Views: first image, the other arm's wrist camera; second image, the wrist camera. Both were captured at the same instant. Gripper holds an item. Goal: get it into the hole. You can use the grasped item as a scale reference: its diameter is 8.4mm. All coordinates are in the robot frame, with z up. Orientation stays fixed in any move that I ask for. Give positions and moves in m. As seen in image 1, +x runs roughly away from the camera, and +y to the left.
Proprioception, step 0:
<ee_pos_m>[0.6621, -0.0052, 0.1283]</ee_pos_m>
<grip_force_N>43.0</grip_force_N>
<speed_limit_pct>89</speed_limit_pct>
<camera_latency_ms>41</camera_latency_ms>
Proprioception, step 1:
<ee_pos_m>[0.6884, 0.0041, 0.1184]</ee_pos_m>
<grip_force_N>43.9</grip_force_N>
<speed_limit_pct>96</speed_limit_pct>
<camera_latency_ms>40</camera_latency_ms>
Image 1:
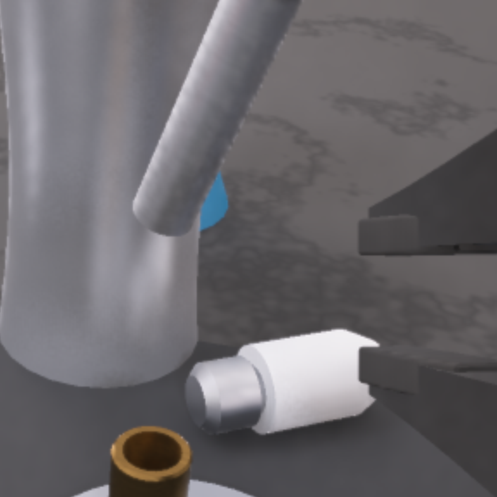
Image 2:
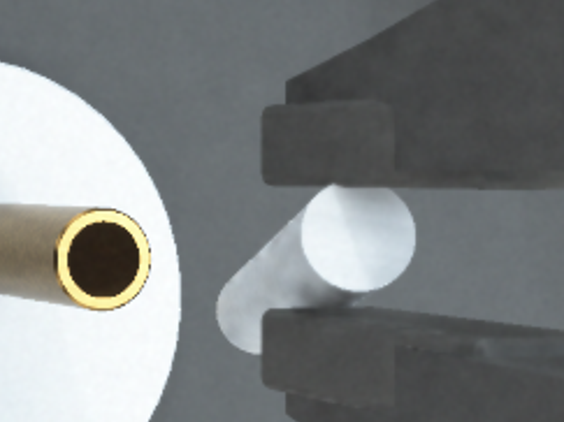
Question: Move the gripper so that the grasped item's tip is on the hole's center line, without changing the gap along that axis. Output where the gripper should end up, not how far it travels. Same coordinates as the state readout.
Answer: [0.6844, 0.0028, 0.1184]
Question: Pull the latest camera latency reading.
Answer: 40 ms
